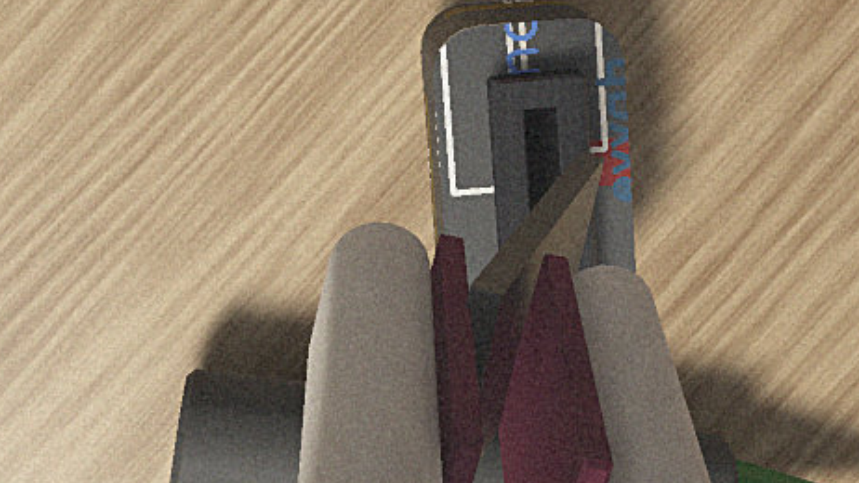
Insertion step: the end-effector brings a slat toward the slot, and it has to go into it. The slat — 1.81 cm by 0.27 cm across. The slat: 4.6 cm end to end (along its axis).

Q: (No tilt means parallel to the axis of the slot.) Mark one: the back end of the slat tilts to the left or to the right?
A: left
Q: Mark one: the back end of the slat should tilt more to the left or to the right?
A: right
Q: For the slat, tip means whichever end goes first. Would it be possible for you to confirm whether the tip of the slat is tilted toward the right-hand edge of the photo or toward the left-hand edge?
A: It is tilted toward the right-hand edge.
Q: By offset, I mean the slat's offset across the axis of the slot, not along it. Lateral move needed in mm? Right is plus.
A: -1.4 mm
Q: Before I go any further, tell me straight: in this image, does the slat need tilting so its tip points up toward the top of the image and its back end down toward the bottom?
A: No
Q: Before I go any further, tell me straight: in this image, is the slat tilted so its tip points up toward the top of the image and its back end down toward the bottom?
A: Yes
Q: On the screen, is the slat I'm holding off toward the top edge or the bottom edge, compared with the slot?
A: bottom
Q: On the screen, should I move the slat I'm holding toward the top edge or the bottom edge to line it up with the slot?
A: top
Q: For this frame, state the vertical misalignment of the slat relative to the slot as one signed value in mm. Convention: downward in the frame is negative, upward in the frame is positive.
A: -1.9 mm
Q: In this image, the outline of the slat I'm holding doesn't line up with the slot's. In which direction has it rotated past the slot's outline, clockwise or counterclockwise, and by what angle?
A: Clockwise, 16°.
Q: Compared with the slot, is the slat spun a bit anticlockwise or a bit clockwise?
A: clockwise
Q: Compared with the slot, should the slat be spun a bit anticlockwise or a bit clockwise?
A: anticlockwise
